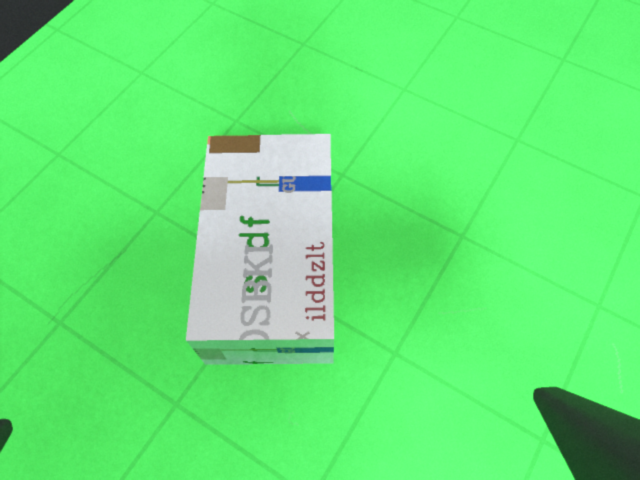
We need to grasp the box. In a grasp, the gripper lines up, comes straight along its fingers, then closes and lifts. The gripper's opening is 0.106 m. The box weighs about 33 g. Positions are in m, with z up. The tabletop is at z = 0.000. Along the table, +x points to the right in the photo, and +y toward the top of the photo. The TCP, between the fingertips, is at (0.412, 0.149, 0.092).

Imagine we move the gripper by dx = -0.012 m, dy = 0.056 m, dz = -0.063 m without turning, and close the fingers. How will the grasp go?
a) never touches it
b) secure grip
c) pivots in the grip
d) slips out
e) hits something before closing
b

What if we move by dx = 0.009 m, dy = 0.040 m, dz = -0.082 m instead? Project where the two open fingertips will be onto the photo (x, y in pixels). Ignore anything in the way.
(179, 345) and (464, 329)

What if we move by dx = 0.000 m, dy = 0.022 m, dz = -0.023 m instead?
(80, 348) and (488, 325)
